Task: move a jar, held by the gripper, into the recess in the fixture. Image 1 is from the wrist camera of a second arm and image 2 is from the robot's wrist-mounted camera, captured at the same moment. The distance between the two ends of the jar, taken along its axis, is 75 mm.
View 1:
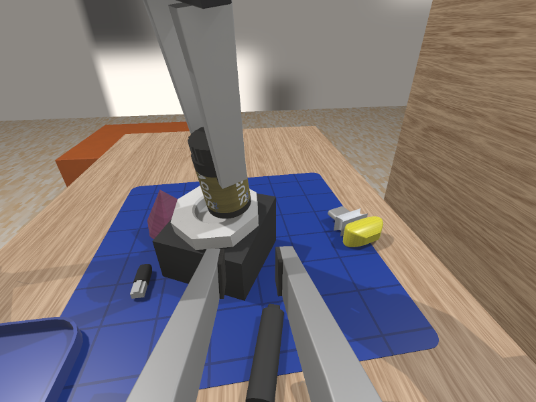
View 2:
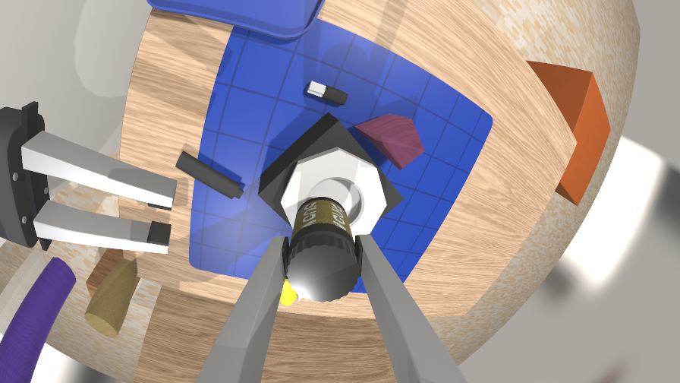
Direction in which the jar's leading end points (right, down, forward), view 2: [-0.07, -0.31, 0.95]
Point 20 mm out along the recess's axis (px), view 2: (338, 215)
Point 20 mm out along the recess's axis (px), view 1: (213, 190)
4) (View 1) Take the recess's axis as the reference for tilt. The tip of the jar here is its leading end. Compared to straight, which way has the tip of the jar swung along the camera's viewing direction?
Away from the camera
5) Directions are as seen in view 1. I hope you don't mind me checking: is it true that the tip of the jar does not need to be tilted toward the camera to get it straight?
No
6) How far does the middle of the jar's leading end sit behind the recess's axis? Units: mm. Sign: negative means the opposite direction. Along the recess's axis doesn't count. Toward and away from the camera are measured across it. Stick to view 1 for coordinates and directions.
-9.4
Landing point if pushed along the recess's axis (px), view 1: (230, 208)
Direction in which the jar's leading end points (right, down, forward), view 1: [0.08, 0.72, 0.69]
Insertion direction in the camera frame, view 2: [-0.11, -0.34, 0.93]
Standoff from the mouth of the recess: 6.4 mm
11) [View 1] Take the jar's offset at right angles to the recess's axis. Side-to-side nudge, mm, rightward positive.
-12.6 mm
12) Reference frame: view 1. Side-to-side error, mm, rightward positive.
12.6 mm
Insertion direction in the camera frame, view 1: [0.07, 0.76, 0.65]
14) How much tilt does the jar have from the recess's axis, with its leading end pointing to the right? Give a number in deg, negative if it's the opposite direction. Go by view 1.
+1
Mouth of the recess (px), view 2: (335, 205)
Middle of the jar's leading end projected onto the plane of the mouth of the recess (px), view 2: (321, 217)
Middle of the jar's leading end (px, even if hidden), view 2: (321, 220)
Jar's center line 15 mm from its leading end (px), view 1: (226, 192)
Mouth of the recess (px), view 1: (216, 205)
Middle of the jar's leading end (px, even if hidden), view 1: (229, 204)
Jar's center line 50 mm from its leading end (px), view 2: (322, 252)
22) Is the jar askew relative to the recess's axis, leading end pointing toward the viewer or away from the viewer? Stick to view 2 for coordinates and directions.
Away
